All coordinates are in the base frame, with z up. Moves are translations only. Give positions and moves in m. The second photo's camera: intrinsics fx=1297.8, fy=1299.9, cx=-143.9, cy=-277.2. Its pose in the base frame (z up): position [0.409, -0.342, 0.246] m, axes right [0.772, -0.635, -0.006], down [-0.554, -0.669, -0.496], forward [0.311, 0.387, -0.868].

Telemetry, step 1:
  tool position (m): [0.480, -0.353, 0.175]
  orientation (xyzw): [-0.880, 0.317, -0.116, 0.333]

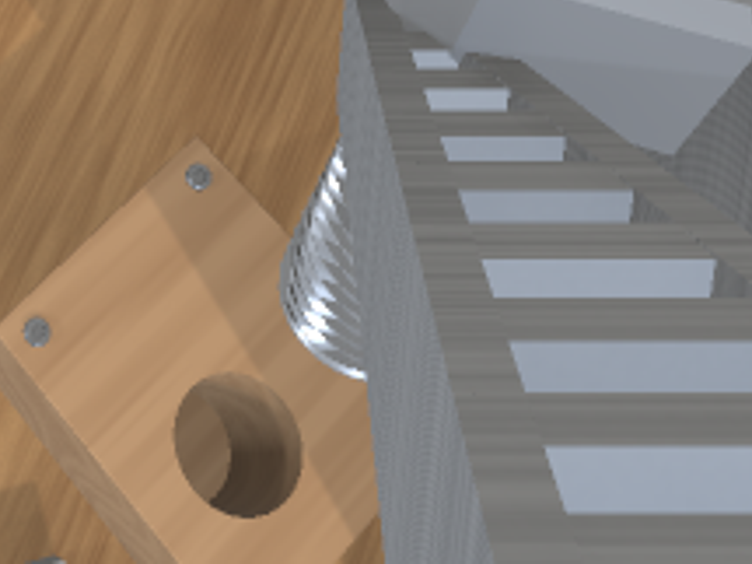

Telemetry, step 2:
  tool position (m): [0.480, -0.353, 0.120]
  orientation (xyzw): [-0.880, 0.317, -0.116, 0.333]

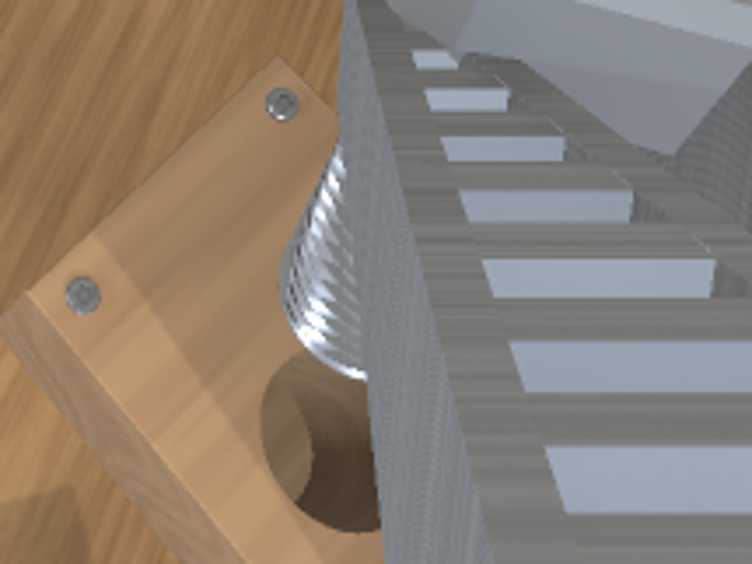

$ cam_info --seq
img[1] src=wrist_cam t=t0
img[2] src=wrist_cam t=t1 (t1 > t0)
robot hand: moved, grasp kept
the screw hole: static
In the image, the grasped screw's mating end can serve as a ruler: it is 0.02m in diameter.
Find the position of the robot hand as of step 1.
[0.480, -0.353, 0.175]
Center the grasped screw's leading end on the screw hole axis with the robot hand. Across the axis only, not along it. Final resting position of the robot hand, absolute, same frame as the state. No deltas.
[0.471, -0.364, 0.120]
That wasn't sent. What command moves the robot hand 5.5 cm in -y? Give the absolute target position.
[0.480, -0.408, 0.120]
